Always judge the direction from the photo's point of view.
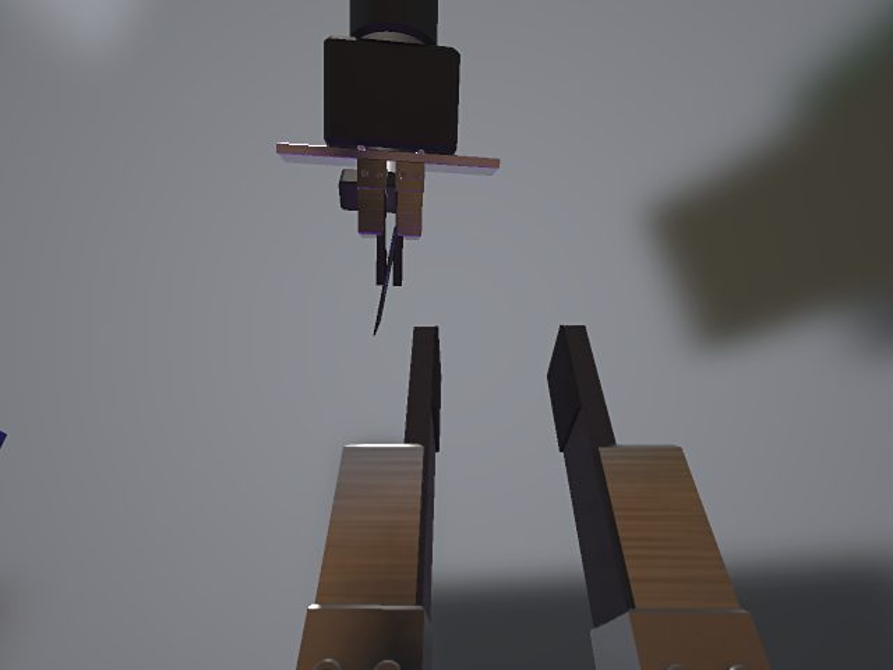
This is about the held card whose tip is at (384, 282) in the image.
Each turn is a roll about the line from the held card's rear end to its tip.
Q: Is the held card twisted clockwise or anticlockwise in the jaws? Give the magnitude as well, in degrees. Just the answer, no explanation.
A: Clockwise, 10°
